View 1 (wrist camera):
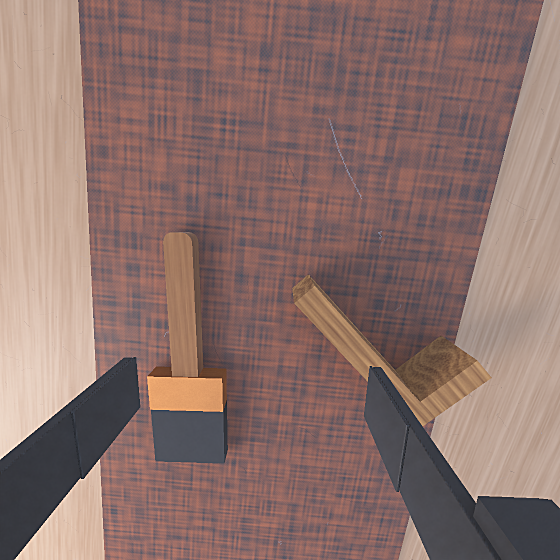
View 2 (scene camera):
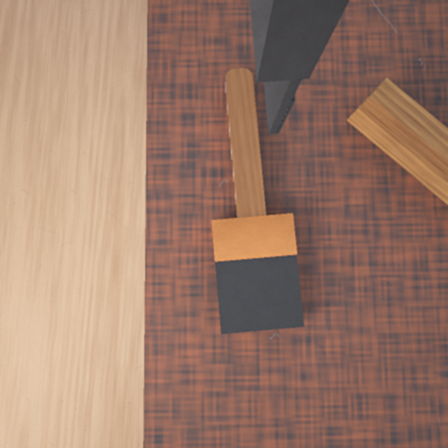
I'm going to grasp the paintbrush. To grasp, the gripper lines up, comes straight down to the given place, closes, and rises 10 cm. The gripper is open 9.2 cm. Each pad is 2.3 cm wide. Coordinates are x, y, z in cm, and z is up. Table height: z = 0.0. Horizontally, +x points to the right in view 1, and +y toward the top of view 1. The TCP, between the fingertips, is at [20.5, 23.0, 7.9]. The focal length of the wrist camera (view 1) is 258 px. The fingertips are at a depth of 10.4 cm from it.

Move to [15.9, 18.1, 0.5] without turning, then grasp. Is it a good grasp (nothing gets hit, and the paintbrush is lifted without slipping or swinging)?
Yes

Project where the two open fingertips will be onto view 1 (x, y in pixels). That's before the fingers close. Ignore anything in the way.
[139, 381] and [266, 386]

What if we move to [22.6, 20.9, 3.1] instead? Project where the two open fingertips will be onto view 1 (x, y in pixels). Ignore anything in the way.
[220, 366] and [373, 372]
